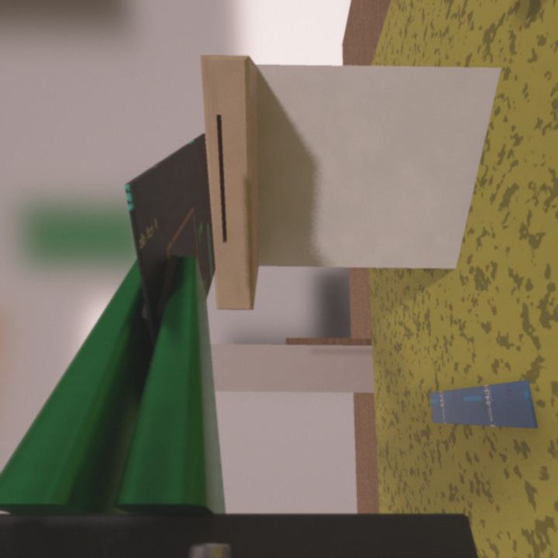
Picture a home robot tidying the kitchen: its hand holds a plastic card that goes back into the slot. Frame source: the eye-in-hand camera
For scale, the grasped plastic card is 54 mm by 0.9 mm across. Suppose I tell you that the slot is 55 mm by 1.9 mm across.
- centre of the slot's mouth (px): [222, 183]
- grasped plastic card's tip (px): [209, 206]
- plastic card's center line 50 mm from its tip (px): [185, 254]
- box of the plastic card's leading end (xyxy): [203, 137, 215, 265]
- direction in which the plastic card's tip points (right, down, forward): [-0.03, -0.44, 0.90]
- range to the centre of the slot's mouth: 17.6 cm

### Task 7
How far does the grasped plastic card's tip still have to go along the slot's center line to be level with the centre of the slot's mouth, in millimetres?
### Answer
Unclear from nearly end-on: probably 16 to 35 mm. A look from the side would settle it.
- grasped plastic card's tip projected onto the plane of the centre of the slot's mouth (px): [217, 194]
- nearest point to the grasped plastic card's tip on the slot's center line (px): [215, 194]

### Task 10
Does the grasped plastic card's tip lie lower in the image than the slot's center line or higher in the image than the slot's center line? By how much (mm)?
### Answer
lower, 4.8 mm

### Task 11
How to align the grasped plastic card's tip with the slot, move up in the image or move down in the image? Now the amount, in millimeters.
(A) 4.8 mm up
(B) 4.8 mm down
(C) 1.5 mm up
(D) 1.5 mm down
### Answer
A

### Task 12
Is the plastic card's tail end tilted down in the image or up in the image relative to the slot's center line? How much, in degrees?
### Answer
down, 0.6 degrees

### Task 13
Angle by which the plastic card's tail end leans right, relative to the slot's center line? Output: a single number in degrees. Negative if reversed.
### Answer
1.5

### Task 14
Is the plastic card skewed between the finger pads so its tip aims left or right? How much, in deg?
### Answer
left, 1.5 degrees
